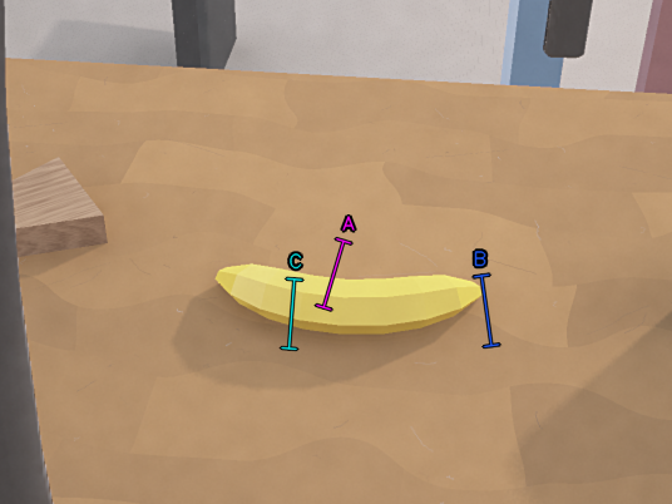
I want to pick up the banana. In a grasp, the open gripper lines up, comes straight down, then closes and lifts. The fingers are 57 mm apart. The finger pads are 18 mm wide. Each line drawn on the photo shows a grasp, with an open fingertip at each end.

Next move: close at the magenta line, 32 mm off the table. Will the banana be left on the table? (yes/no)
yes
